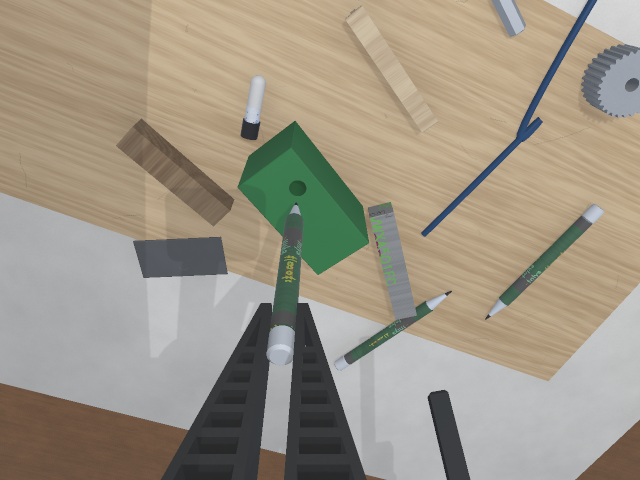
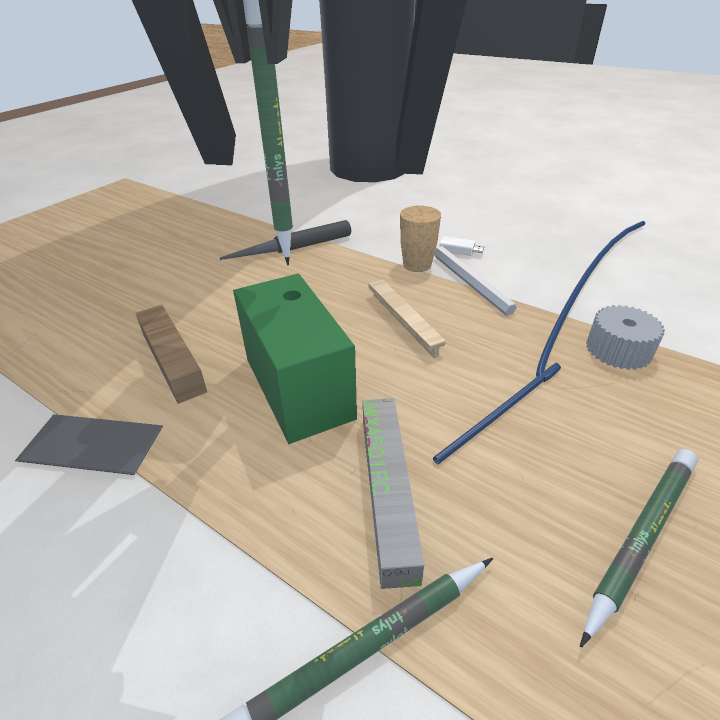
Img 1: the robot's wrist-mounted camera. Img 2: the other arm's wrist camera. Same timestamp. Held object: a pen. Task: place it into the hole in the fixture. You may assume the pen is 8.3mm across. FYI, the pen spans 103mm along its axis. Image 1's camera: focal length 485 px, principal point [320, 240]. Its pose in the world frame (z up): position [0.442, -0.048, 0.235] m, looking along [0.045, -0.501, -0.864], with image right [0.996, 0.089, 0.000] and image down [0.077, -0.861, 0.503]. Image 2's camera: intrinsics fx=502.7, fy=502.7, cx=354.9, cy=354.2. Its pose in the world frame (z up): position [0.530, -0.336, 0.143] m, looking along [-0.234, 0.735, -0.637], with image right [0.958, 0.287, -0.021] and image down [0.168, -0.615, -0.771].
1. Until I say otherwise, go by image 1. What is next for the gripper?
It's lined up and straight, so push it straight in.

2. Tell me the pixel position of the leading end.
[296, 203]

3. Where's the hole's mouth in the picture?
[297, 188]

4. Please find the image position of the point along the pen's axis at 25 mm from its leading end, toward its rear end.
[293, 228]

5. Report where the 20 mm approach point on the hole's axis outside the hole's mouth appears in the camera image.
[296, 205]

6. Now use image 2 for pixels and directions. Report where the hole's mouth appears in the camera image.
[291, 295]

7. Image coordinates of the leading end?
[288, 265]

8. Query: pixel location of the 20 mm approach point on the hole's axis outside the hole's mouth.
[287, 258]

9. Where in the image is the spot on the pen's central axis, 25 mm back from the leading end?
[281, 213]

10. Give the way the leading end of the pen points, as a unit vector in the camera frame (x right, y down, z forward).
[0.02, 0.77, 0.64]

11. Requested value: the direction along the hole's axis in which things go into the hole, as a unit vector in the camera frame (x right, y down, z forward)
[0.02, 0.77, 0.64]

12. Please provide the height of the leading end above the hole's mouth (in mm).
16.6

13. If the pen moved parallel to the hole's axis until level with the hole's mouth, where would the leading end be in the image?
[291, 295]

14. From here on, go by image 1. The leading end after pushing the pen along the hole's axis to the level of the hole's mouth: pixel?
[297, 188]
